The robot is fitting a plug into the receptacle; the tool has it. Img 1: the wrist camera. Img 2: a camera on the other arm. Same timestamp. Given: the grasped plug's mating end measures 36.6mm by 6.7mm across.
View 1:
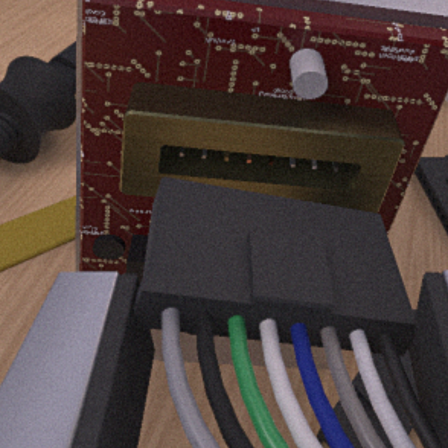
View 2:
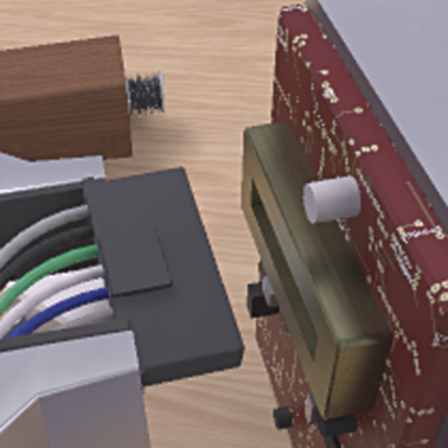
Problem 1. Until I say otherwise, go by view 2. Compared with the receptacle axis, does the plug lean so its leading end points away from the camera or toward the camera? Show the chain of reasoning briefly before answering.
If it were straight, the plug would be seen about 81° from end-on
It's seen about 78° from end-on
Its tail end leans 81 - 78 = 3° toward the camera, so its leading end points away from the camera
Answer: Away
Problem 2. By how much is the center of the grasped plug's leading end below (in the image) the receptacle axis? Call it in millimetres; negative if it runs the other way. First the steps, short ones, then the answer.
Leading end at (211, 261), receptacle at (280, 263)
Gap along the axis ≈ 12.3 mm
Pushed straight in, it lands at (283, 248)
Its miss has a component of 15.0 px up in the image
Scale that way ≈ 5.97 px/mm
Offset = 15.0 / 5.97 = 2.5 mm
Answer: -2.5
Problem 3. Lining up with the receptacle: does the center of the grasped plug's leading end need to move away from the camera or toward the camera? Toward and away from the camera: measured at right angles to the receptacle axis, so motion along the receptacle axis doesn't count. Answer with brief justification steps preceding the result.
View 2: leading end at (211, 261), receptacle at (280, 263)
View 1: leading end at (270, 209), receptacle at (260, 168)
Let g be the gap along the axis, d the offset away from view 2's camera, and s the offset downward in view 2
s ≈ -2.5 mm
In view 2 it looks 11.0 mm out along the axis: 0.97 g + 0.24 d = 11.0
In view 1 it looks 1.4 mm across the axis (right is positive): -0.78 d + 0.63 s = 1.4
Solving: g = 12.3 mm, d = -3.8 mm
Answer: Away
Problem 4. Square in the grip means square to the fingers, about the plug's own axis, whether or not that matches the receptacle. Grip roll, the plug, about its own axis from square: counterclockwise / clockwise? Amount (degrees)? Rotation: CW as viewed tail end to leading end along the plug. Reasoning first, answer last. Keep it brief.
Across its leading end, its midline runs from (182, 176) to (243, 358)
Square in the fingers, that would run from (182, 203) to (246, 332)
So it's rolled about 20° clockwise
Answer: 20° clockwise
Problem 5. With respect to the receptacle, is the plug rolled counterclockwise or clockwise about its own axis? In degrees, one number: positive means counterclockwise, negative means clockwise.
-9
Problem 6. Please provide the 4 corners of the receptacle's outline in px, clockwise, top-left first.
(251, 176), (318, 337), (313, 364), (250, 204)
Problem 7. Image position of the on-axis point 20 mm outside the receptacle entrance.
(165, 284)
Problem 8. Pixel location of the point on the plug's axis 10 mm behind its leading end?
(151, 272)
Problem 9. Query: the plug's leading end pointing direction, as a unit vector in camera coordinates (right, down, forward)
[0.98, -0.19, 0.11]
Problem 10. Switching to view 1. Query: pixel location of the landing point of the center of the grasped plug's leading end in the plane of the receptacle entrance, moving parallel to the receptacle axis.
(267, 151)
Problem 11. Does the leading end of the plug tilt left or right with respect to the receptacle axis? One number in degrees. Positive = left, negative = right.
3
